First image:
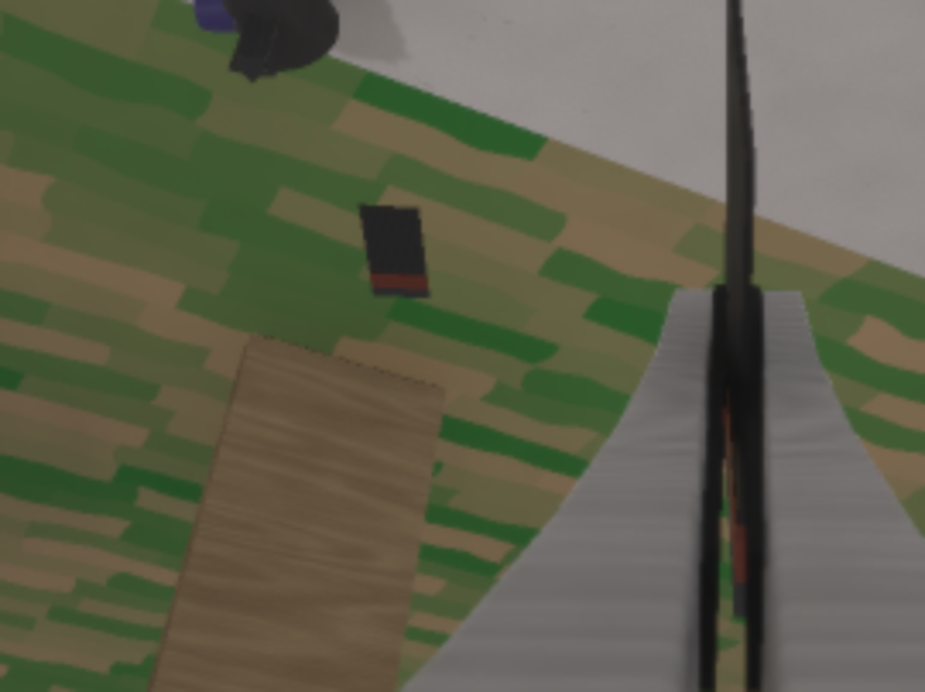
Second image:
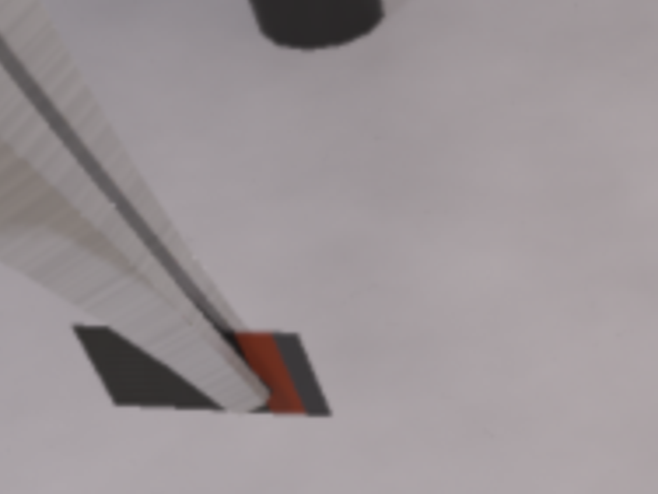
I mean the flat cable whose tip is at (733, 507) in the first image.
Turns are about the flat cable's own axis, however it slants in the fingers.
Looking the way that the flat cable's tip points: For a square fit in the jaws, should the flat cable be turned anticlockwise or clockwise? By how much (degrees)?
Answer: Clockwise, 4.1°
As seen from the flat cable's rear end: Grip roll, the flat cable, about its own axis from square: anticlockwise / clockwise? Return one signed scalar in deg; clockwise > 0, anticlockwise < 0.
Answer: -4.1
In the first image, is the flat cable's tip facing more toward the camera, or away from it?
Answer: Away
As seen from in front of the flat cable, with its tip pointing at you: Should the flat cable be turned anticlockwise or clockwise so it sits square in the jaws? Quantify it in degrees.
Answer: Anticlockwise, 4.1°
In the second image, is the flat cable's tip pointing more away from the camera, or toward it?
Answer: Toward
